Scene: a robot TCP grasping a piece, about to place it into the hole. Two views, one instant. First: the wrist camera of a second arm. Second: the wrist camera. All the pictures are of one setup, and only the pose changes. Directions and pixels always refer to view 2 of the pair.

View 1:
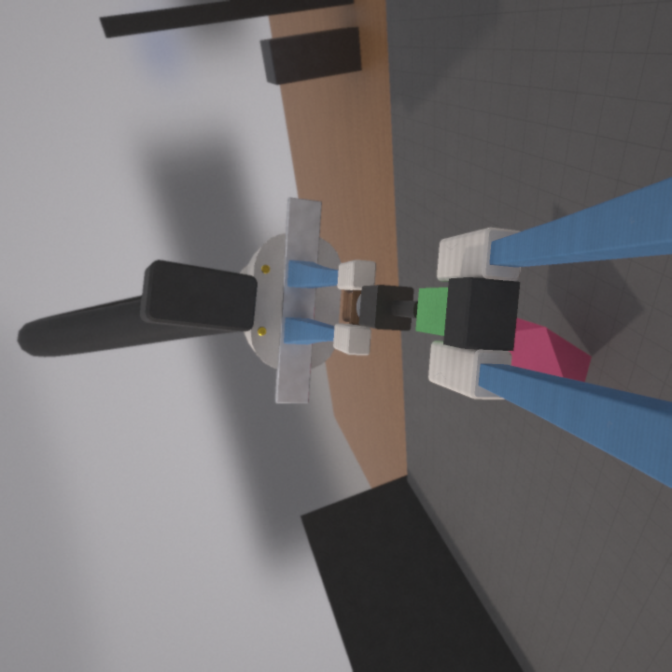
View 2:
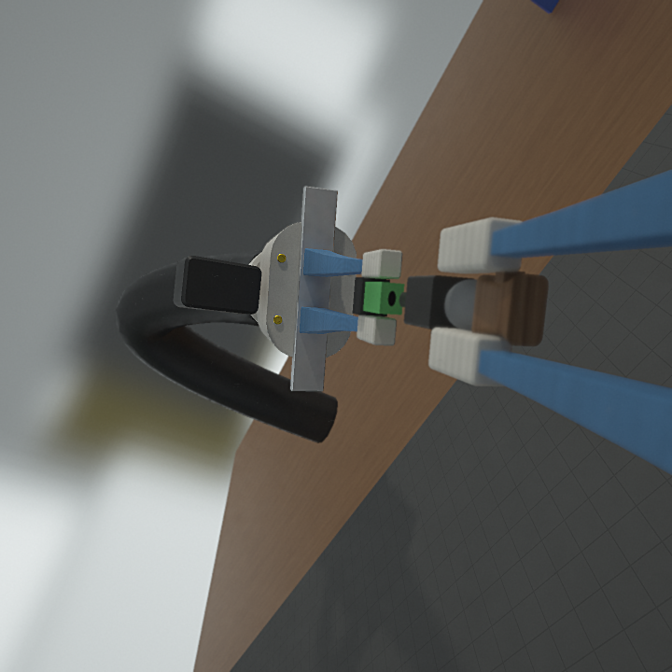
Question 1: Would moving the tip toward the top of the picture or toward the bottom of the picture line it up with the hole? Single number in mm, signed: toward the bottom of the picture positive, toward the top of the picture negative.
0.0
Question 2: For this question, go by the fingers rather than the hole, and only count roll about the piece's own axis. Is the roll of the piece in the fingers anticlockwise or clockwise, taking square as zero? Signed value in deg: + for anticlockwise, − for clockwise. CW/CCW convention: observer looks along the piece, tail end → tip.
0
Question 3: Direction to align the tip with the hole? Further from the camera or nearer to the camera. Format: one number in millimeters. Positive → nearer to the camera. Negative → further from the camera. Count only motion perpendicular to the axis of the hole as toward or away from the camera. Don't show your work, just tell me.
0.0
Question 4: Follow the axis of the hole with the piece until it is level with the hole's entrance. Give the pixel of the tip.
(391, 298)
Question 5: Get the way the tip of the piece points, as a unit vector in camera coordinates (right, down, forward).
[-0.25, -0.11, 0.96]

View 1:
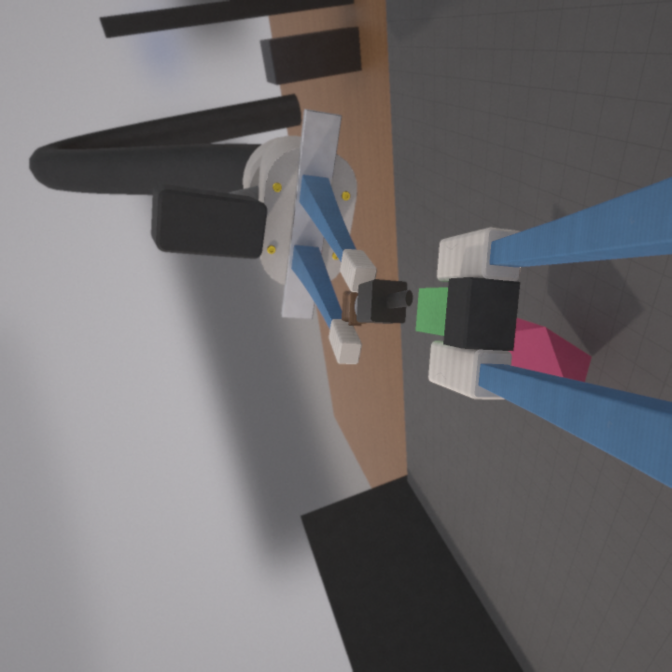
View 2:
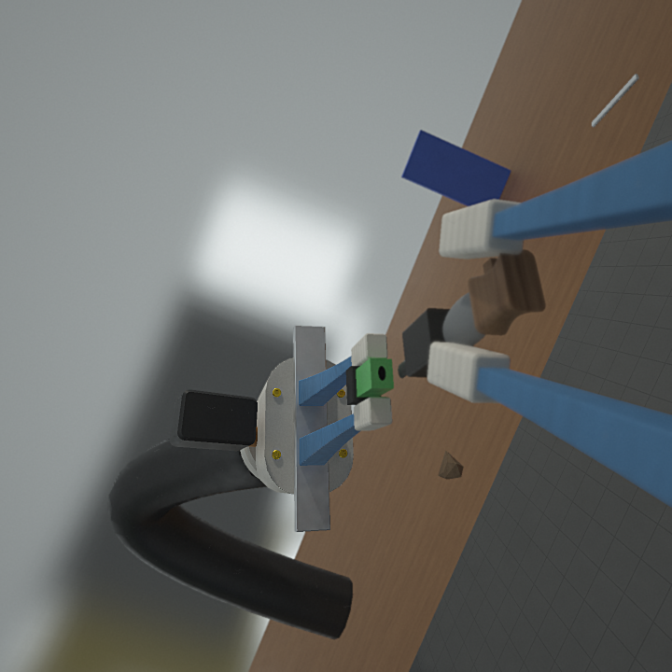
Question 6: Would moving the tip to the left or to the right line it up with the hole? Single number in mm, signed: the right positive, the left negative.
-0.5
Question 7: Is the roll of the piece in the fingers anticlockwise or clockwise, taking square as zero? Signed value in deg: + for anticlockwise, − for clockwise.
0
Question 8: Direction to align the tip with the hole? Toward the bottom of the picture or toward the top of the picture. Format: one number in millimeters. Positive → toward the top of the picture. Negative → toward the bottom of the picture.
2.8
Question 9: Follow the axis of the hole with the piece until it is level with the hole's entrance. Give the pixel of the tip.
(383, 382)
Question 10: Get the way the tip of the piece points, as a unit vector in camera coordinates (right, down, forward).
[-0.25, 0.36, 0.90]

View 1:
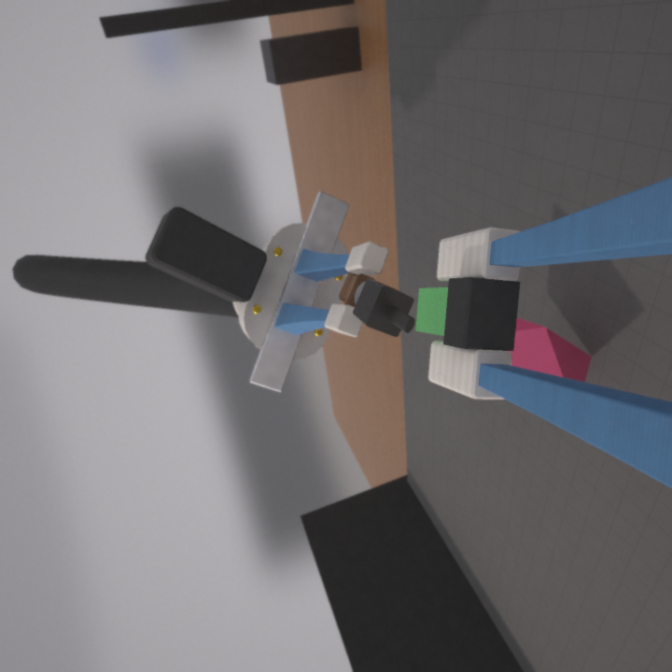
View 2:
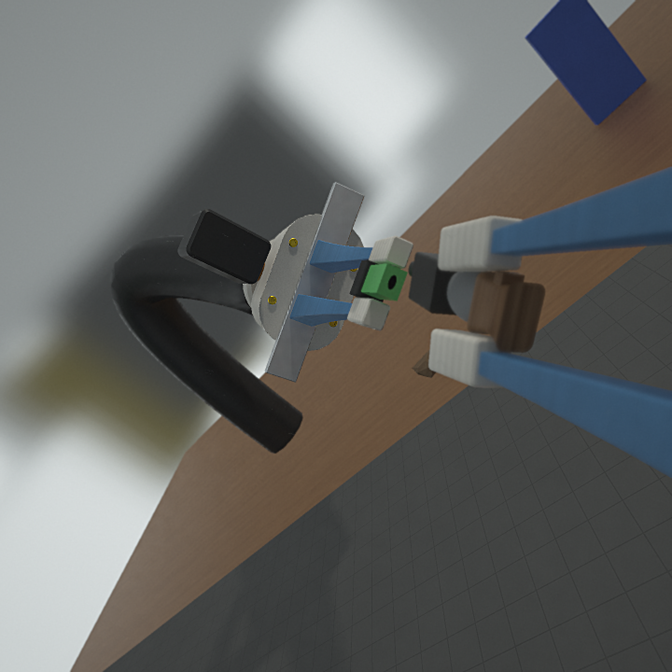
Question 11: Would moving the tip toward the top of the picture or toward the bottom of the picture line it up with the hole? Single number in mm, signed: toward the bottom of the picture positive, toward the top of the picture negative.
3.8
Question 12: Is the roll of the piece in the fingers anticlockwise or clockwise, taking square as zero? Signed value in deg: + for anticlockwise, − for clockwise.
0
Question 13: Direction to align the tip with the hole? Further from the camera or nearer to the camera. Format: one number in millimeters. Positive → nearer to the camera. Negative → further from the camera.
1.6
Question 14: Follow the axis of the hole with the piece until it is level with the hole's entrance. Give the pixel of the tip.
(396, 269)
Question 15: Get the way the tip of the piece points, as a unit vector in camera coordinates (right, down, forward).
[-0.18, -0.29, 0.94]

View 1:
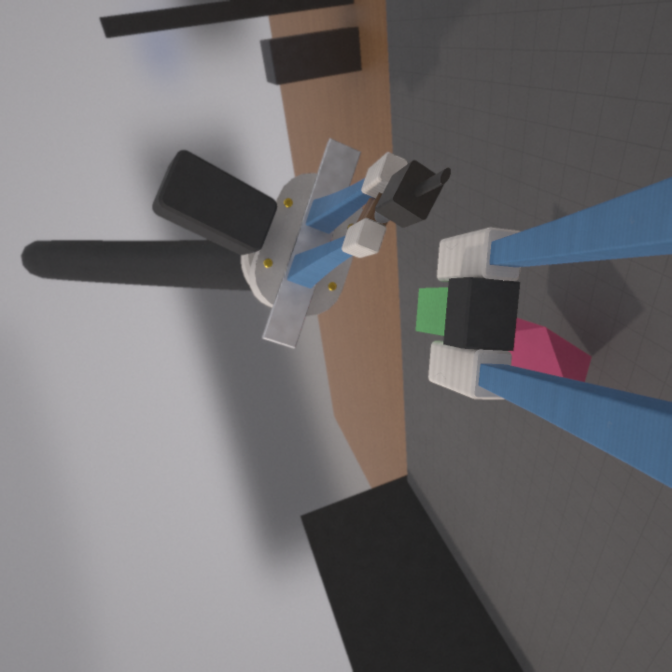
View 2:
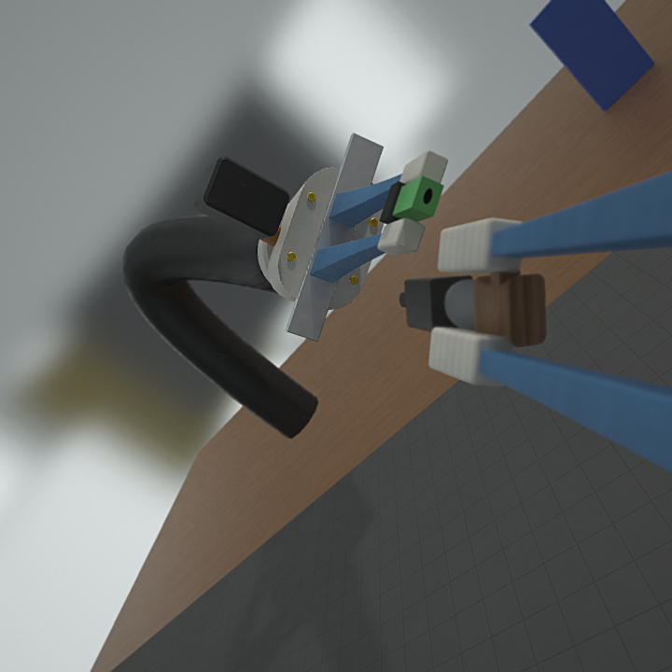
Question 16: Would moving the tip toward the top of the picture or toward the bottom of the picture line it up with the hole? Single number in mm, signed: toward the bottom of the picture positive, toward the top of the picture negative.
-27.4
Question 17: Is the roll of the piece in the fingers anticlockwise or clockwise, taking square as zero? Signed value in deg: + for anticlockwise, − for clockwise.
9
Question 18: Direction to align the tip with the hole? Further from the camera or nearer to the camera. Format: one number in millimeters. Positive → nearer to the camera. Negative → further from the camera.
-14.3
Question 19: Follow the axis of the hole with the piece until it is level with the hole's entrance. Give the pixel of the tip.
(398, 299)
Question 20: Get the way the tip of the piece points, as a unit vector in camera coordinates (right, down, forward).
[-0.25, -0.11, 0.96]

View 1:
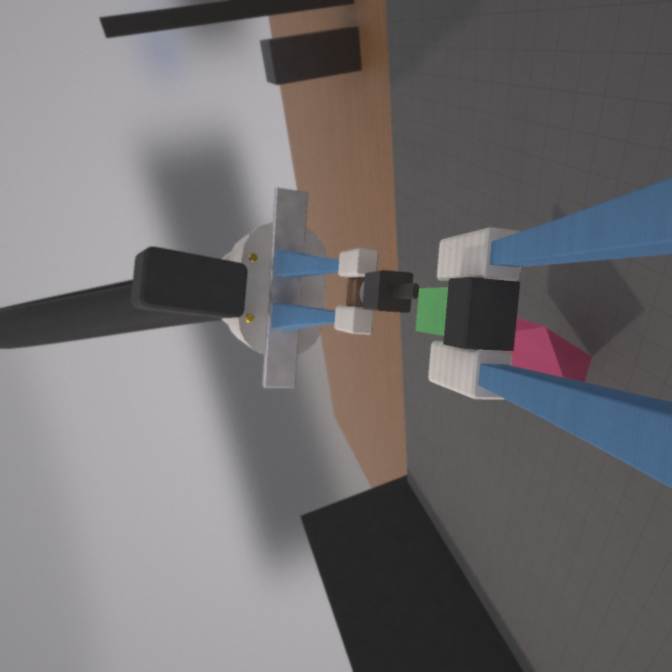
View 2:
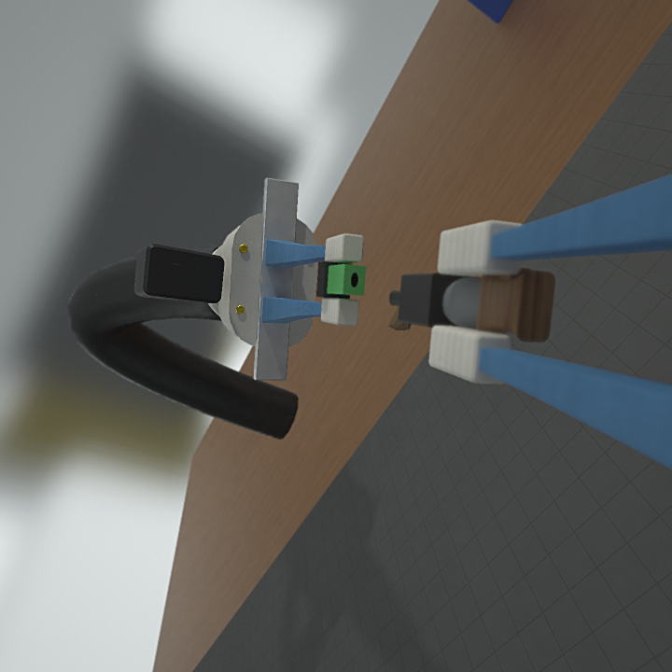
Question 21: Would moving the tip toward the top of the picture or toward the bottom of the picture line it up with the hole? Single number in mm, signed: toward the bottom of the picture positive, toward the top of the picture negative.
-5.1
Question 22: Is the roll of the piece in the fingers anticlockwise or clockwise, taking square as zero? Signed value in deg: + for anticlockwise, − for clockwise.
0
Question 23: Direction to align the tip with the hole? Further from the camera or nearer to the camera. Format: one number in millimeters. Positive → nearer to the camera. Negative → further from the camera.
4.0
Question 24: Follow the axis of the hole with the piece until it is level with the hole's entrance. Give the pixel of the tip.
(365, 296)
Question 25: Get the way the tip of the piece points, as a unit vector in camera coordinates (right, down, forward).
[-0.33, -0.10, 0.94]

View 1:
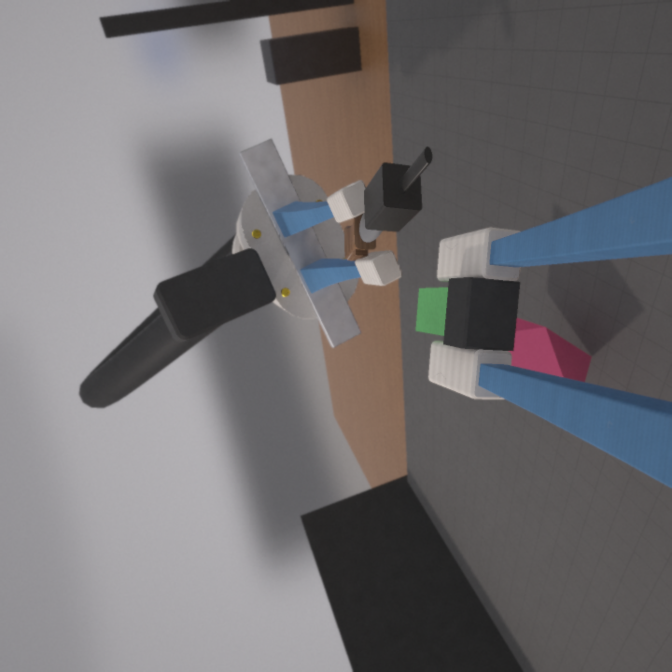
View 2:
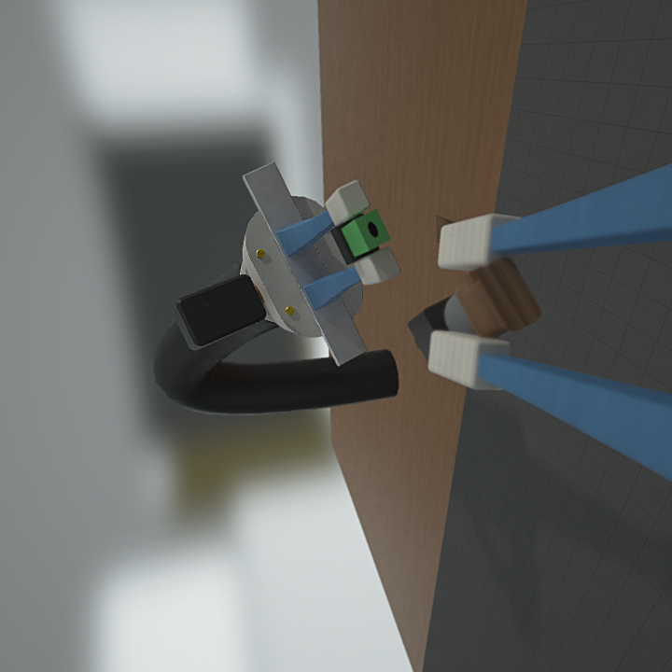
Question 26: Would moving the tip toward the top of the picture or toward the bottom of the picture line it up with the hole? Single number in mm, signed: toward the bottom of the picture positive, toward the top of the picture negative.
-33.8
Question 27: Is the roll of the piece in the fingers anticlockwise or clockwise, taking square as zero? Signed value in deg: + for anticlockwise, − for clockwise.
30
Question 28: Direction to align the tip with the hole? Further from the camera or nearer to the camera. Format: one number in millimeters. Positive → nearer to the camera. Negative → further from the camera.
8.6
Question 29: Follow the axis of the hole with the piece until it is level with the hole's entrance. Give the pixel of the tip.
(415, 343)
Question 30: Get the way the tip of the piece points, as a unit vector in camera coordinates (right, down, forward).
[-0.10, 0.17, 0.98]
